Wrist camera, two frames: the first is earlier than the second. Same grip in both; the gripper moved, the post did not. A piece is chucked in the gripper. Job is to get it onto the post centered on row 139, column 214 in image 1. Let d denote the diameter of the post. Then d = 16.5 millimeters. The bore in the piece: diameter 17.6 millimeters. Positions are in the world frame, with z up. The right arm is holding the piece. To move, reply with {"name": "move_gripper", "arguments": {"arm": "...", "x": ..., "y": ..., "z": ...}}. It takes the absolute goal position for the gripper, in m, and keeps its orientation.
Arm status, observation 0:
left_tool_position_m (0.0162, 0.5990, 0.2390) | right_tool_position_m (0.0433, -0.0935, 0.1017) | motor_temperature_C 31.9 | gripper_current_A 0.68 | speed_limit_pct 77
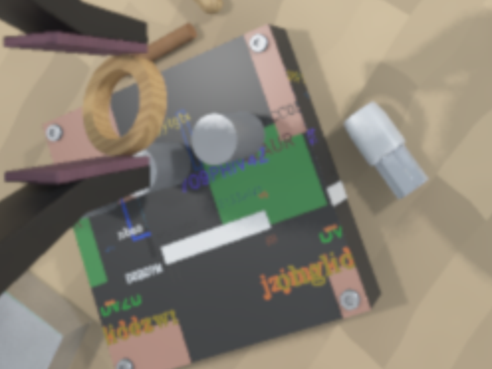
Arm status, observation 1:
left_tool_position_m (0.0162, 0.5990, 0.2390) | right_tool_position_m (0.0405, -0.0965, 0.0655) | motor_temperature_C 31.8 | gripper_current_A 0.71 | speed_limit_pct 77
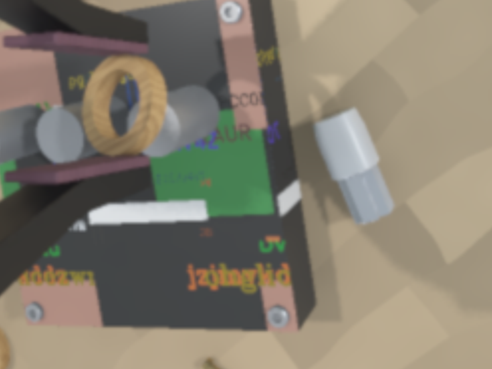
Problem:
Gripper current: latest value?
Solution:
0.71 A
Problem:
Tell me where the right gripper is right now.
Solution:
(0.0405, -0.0965, 0.0655)
